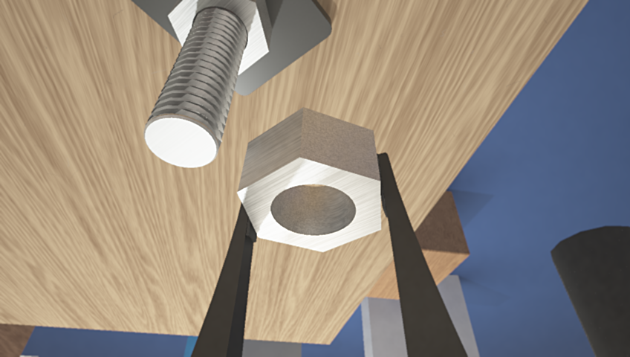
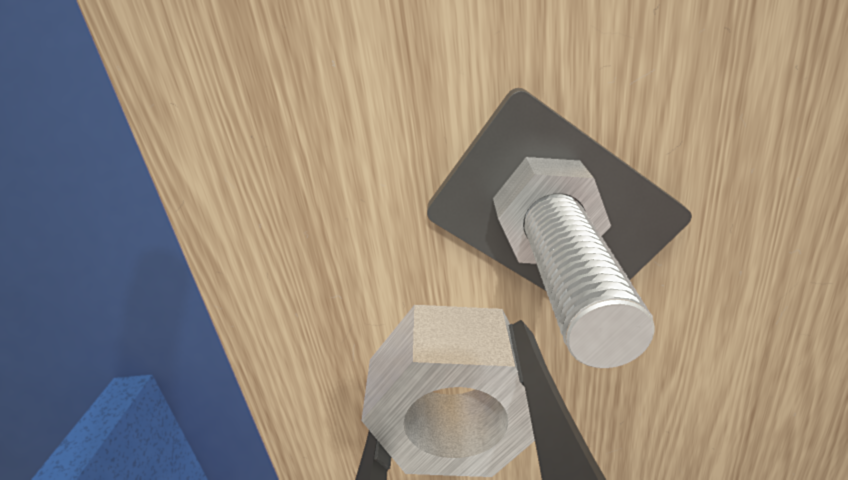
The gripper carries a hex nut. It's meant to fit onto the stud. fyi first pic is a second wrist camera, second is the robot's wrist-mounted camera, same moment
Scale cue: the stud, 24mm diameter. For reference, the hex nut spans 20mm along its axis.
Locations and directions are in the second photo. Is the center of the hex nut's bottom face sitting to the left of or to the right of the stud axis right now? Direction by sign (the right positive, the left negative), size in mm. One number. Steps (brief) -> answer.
Leading end at (451, 362), stud at (610, 337)
Gap along the axis ≈ 1.9 mm
Pushed straight on, it lands at (451, 357)
Its miss has a component of 159.5 px to the left
Scale that way ≈ 3.74 px/mm
Offset = 159.5 / 3.74 = 42.6 mm
=> -42.6

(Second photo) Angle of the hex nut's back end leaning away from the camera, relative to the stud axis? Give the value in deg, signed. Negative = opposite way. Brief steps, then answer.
If it were straight, the hex nut would be seen about 42° from end-on
It's seen about 44° from end-on
Its back end leans 44 - 42 = 2° further from the camera, so its leading end points nearer to the camera
=> 2
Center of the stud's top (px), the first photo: (181, 144)
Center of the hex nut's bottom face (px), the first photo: (314, 161)
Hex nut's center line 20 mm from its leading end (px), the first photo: (313, 210)
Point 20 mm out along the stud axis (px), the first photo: (163, 194)
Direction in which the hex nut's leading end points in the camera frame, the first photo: [0.02, -0.74, 0.67]
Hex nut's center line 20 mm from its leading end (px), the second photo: (455, 423)
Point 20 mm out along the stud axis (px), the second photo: (638, 393)
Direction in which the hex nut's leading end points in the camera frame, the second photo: [0.00, -0.50, 0.87]
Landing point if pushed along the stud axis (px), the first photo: (314, 157)
